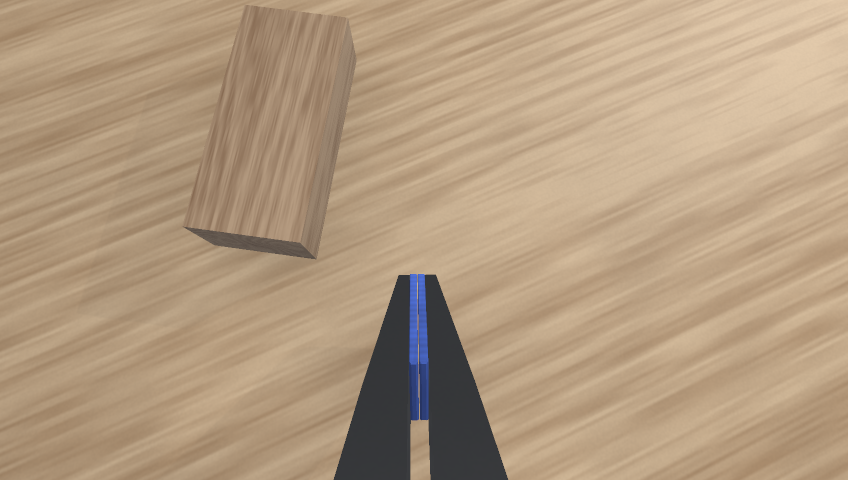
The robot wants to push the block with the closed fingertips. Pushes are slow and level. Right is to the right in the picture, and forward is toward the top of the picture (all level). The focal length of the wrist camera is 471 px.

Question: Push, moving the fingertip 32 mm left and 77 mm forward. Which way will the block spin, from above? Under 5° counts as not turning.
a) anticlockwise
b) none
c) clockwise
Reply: a

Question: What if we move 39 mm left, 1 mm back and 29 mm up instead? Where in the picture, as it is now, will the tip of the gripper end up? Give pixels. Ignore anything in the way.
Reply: (228, 286)

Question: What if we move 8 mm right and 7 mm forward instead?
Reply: (448, 274)
